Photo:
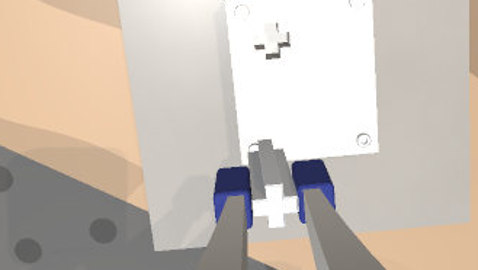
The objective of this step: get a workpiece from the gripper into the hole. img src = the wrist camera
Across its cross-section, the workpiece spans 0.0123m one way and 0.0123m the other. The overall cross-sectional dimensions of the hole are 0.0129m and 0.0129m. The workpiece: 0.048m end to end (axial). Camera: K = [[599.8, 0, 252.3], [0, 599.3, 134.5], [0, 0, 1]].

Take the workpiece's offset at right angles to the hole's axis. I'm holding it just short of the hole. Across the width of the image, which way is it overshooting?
To the left.
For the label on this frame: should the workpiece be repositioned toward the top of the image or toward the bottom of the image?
Top
